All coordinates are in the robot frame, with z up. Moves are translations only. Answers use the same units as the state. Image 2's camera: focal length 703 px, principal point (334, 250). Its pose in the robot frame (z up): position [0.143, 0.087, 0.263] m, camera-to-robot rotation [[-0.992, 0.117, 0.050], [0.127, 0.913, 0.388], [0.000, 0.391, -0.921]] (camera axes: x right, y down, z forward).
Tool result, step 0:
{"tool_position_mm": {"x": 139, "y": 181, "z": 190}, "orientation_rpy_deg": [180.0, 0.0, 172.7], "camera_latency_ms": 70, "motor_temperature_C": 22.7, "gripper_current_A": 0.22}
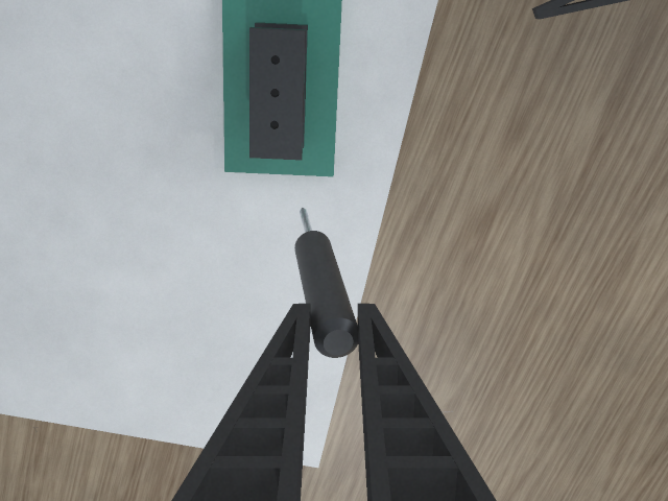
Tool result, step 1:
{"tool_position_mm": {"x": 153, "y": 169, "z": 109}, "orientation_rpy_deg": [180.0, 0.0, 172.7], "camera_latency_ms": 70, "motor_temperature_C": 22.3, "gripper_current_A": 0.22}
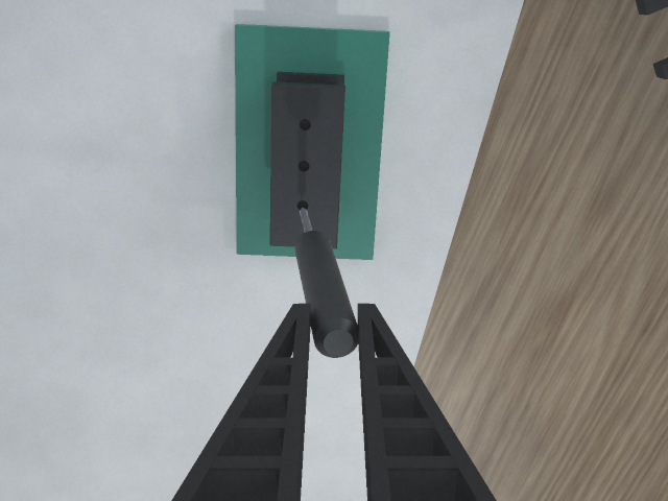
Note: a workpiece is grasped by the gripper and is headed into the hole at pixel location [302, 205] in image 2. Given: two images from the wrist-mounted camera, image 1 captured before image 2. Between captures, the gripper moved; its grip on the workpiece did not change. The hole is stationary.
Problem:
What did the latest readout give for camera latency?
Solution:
70 ms
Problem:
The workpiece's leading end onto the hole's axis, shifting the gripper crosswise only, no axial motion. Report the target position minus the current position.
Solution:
{"x": 0, "y": 0, "z": 0}
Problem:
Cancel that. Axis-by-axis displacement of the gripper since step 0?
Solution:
{"x": 14, "y": -12, "z": -81}
